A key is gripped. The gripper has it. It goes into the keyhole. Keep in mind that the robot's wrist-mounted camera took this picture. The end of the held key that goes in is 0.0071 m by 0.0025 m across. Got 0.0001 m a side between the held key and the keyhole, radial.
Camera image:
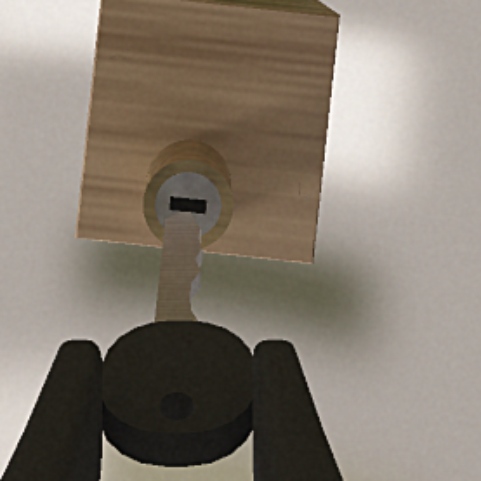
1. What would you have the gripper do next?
Twist the key 6° clockwise, as seen from its rear end. Shift the key 1 mm right. Then slide it straight in.
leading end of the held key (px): (185, 218)
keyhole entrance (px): (188, 205)
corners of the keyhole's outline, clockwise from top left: (170, 196), (207, 200), (205, 214), (168, 210)
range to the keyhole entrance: 13.7 cm
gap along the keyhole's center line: 6 mm
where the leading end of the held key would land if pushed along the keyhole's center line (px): (185, 203)
